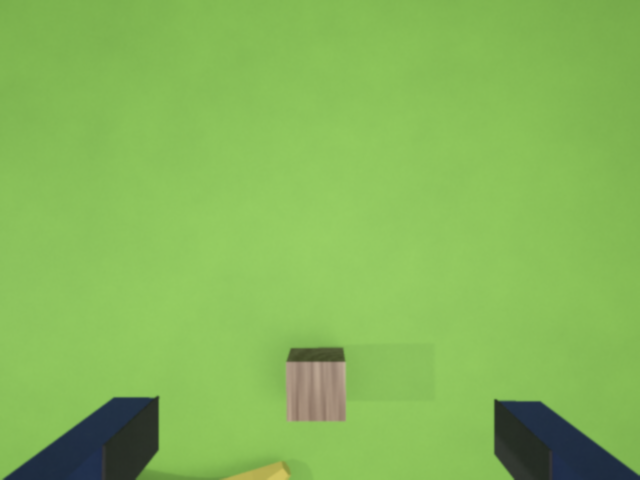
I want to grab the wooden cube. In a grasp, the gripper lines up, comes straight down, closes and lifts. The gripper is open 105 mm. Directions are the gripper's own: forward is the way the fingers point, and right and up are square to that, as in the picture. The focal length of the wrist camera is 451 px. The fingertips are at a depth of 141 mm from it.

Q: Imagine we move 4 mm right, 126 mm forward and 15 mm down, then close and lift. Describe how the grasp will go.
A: It's held firmly, and lifts cleanly.

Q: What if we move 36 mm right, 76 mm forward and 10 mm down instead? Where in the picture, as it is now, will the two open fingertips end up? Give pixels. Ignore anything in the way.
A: (292, 380) and (510, 382)

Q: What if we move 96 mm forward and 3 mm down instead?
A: (226, 355) and (425, 357)

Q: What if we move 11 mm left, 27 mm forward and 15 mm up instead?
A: (158, 353) and (438, 356)

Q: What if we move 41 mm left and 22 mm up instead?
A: (31, 351) and (362, 354)

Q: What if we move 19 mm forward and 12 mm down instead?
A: (178, 435) and (474, 438)

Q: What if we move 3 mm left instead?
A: (149, 422) and (484, 426)
